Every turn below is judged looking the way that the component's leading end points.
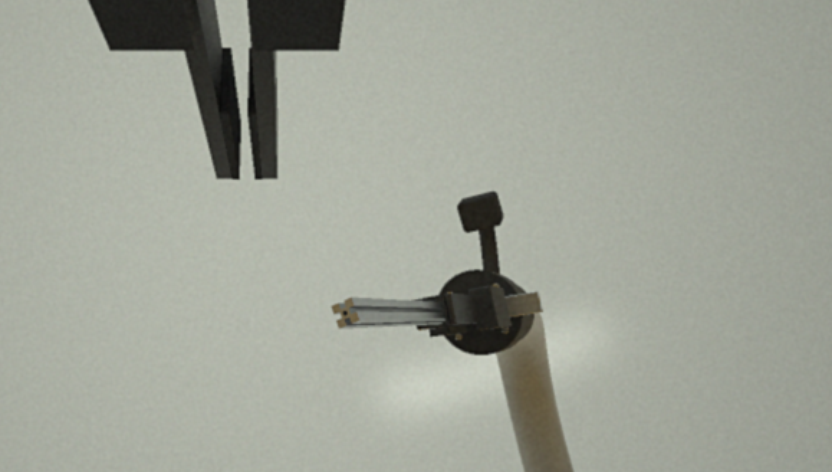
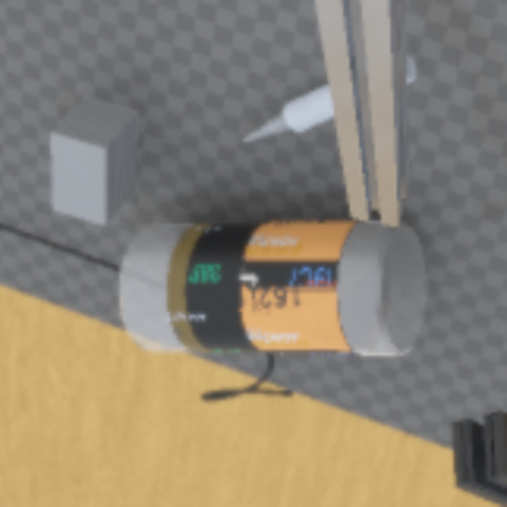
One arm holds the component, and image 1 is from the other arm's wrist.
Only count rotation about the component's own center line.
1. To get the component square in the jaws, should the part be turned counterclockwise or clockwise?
counterclockwise

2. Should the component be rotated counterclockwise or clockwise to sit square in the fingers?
counterclockwise
